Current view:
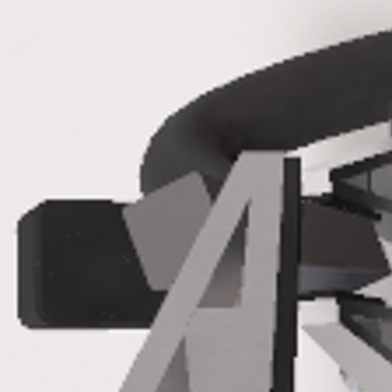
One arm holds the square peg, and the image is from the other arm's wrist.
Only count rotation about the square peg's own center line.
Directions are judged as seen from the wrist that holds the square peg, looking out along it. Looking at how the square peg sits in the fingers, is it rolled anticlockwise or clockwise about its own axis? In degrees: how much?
19 deg clockwise
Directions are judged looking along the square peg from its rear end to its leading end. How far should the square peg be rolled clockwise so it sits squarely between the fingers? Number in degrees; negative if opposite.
-19
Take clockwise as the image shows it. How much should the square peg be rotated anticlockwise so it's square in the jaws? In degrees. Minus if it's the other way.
-19
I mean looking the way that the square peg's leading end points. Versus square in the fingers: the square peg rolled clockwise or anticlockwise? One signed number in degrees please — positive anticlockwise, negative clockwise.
-19
